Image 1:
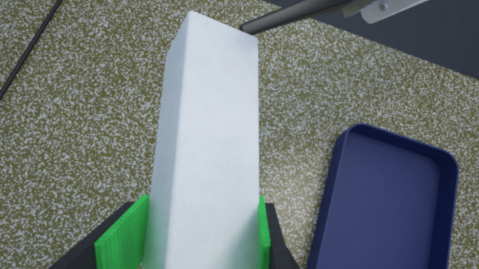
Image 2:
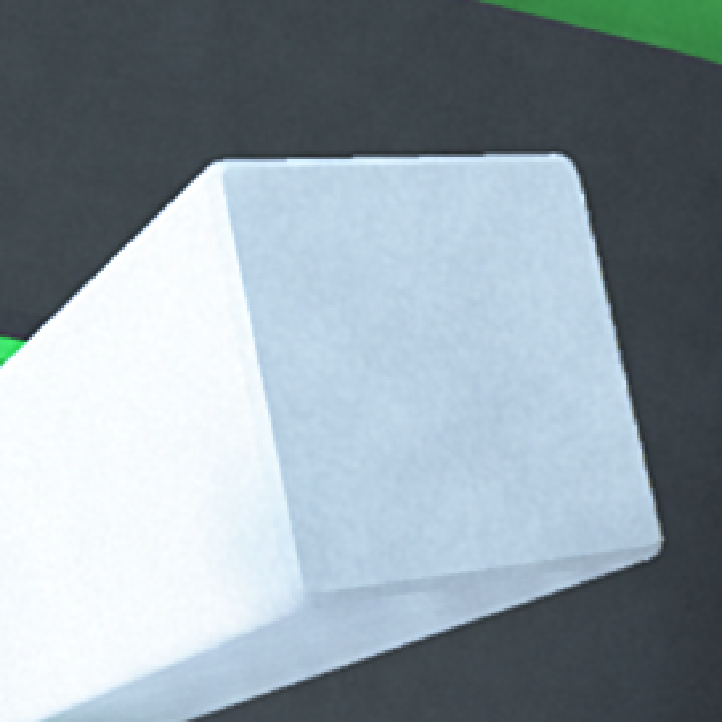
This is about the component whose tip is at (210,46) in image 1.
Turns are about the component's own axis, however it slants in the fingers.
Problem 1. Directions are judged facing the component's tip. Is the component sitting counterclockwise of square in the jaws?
Yes

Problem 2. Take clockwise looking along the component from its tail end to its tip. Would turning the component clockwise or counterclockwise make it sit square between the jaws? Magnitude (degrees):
Counterclockwise, 29°

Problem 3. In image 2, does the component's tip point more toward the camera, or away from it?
Toward

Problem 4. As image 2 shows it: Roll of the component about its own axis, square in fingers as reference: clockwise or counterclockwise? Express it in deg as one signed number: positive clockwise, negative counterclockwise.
-29

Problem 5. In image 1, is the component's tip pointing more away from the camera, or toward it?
Away
